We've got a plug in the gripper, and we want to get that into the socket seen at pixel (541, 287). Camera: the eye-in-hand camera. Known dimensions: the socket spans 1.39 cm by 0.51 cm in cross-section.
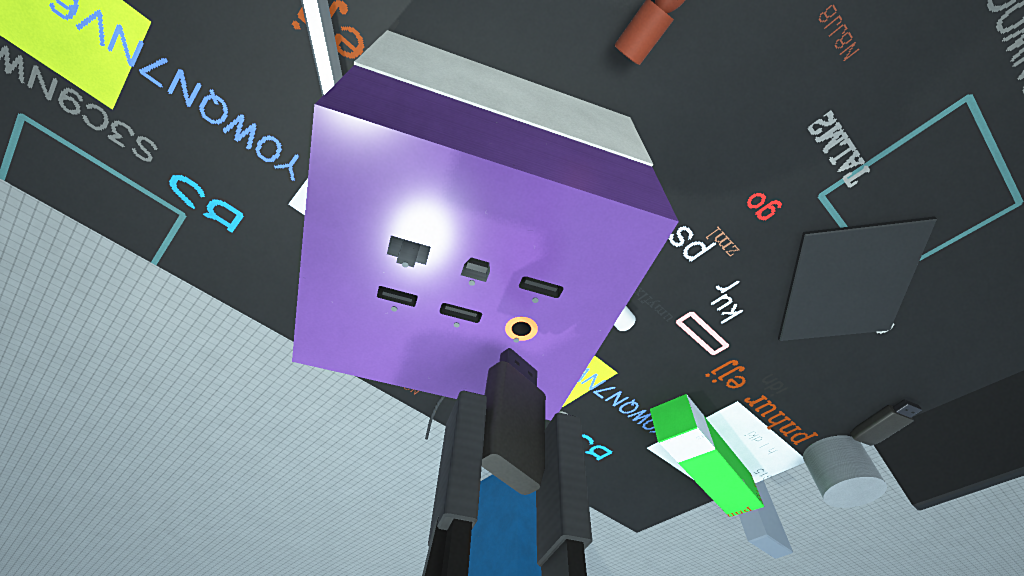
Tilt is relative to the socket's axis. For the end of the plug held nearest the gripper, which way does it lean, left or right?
left
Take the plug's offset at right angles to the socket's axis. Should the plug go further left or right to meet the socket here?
right
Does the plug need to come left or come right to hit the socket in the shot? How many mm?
Right, 7 mm
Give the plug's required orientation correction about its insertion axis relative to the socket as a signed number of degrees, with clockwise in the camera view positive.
-28°
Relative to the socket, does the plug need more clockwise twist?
No.
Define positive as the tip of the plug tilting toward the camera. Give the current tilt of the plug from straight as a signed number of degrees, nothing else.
-5
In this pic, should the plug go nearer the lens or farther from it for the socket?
Nearer
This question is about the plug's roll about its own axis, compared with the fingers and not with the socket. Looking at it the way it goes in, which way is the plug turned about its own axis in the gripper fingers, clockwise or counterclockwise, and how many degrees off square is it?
28° clockwise
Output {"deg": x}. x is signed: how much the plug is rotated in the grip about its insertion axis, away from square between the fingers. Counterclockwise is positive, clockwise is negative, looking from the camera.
{"deg": -28}
